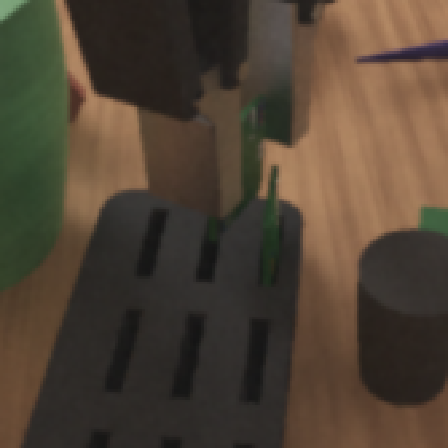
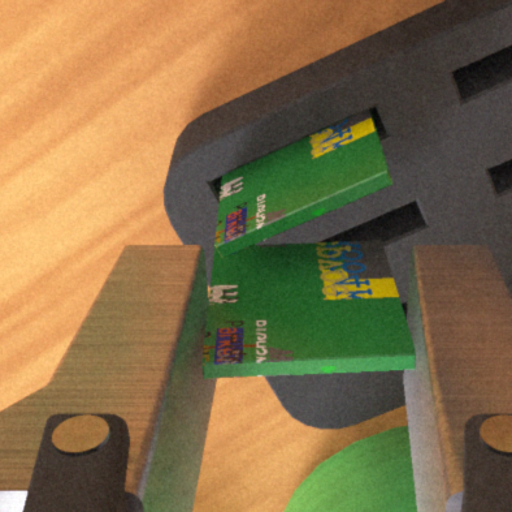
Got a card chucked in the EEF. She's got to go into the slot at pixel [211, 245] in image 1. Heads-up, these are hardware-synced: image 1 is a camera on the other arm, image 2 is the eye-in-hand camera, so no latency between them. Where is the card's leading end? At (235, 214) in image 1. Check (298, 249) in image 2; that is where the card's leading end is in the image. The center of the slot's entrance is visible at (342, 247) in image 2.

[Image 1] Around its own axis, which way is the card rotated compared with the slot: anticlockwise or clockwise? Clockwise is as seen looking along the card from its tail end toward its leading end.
Clockwise
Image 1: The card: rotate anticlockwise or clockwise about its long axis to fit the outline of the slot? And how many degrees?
24° anticlockwise
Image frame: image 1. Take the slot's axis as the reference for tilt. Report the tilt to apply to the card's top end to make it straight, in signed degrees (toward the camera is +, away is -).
-2°
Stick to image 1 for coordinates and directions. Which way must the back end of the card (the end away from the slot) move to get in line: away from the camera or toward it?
Away from the camera
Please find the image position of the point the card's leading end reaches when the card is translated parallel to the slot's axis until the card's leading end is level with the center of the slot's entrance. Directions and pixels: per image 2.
(297, 226)
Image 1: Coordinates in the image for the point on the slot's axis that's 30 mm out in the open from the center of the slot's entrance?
(206, 157)
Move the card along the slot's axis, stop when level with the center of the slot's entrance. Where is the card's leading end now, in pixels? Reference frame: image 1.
(236, 235)
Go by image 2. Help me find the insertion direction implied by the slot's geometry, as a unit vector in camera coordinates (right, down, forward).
[-0.07, -0.53, 0.85]
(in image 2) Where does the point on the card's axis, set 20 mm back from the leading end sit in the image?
(305, 315)
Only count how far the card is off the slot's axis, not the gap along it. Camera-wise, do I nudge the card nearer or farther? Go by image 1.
nearer
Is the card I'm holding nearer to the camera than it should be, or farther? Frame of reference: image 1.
It's farther than it should be.
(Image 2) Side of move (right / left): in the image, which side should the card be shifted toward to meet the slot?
Right
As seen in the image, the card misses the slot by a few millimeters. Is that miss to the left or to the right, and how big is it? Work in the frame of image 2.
To the left, 6 mm
